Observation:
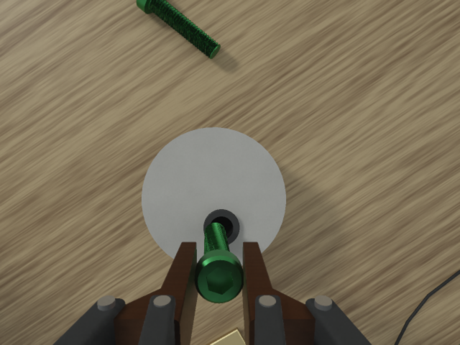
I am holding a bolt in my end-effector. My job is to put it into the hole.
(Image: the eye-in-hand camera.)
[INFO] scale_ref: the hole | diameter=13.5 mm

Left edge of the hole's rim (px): [209, 228]
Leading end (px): [214, 232]
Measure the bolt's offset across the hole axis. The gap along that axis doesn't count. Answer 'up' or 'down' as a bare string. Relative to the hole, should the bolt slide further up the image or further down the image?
up
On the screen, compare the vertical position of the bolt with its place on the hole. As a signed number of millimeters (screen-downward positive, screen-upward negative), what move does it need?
-2 mm
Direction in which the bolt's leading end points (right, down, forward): [-0.08, -0.11, 0.99]
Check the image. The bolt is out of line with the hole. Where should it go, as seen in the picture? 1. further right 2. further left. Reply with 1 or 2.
1
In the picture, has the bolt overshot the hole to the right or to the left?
It has overshot to the left.
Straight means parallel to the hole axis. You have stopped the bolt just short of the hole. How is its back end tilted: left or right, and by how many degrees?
Right, 4°
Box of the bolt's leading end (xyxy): [204, 222, 225, 242]
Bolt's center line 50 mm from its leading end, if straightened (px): [209, 260]
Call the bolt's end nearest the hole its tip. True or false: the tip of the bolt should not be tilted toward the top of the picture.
True
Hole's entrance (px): [221, 228]
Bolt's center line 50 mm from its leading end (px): [218, 268]
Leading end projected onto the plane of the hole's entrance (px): [215, 231]
